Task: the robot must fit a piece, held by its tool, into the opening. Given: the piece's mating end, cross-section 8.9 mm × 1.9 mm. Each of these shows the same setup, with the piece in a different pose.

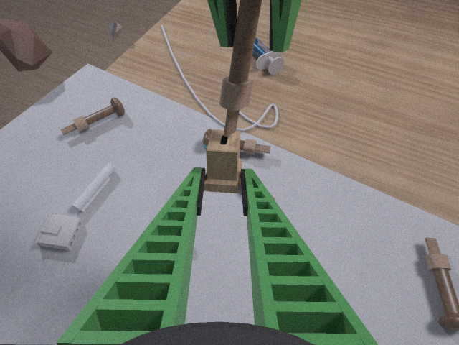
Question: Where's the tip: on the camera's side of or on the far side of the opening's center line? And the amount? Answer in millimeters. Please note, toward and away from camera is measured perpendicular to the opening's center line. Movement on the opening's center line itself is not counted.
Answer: far side, 0.8 mm

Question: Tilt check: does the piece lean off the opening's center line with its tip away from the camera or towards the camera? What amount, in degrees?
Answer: away, 1.0°

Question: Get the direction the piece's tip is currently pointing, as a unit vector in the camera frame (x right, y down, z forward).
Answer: [-0.14, 0.81, 0.57]

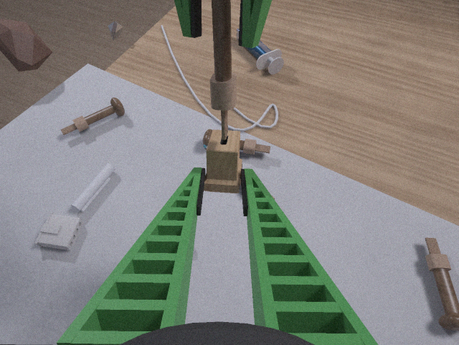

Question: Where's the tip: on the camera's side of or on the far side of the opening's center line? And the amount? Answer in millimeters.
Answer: camera's side, 7.6 mm

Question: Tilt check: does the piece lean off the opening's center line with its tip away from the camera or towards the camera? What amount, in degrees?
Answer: towards, 0.3°

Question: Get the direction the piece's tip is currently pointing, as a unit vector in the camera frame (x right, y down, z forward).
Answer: [0.02, 0.83, 0.55]

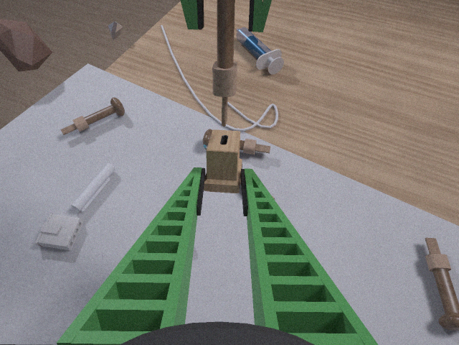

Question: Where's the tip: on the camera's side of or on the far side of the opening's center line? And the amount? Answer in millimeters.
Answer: 0.0 mm

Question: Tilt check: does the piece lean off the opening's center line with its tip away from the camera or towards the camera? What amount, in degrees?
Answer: 0.0°

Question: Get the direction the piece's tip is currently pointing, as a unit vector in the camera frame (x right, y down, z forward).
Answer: [-0.02, 0.83, 0.56]

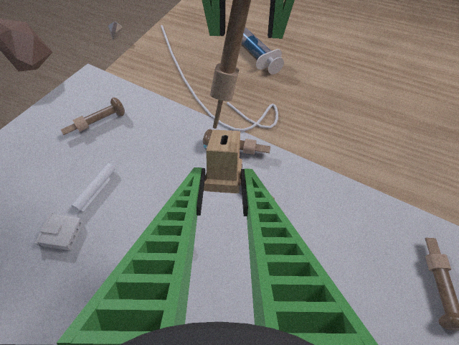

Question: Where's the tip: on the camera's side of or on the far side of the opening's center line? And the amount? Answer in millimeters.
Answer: far side, 0.4 mm

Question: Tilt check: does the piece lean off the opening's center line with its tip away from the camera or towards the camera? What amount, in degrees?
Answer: away, 0.5°

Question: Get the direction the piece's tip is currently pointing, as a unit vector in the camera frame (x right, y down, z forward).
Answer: [-0.21, 0.81, 0.55]

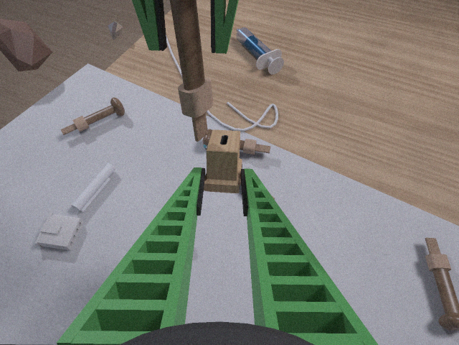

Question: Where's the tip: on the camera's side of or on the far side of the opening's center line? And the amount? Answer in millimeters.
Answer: camera's side, 3.6 mm

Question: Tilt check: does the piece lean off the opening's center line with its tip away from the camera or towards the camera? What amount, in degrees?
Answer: away, 8.0°

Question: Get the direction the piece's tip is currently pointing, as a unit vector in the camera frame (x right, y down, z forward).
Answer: [0.05, 0.74, 0.67]

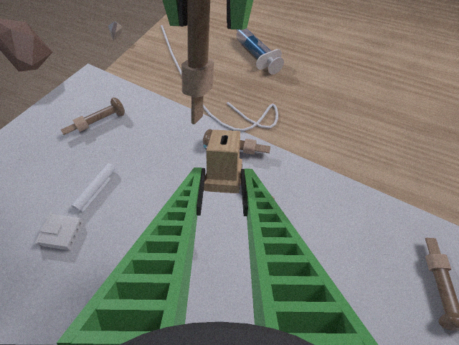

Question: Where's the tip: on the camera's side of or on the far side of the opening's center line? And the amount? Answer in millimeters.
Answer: camera's side, 2.6 mm

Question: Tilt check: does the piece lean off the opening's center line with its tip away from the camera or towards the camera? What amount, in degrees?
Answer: away, 7.2°

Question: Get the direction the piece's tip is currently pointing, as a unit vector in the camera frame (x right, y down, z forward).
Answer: [-0.08, 0.75, 0.66]

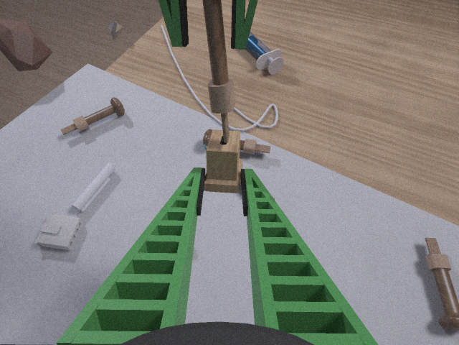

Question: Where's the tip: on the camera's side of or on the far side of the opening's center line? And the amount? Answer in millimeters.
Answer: camera's side, 5.9 mm

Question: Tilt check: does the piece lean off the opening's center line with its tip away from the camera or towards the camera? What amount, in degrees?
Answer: towards, 3.4°

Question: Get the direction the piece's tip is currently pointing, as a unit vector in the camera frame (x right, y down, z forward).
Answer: [0.09, 0.86, 0.51]

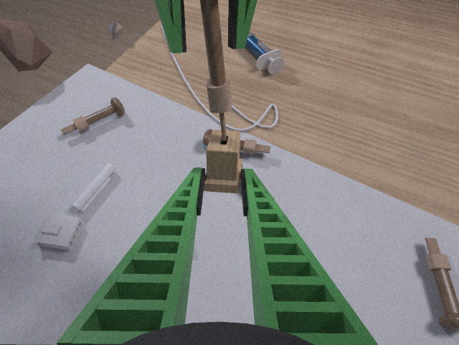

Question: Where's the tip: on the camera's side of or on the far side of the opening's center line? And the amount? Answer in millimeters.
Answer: camera's side, 0.2 mm

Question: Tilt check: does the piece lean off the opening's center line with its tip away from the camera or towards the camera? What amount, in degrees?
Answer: towards, 0.7°

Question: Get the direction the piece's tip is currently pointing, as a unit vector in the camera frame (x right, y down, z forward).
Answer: [0.09, 0.83, 0.55]
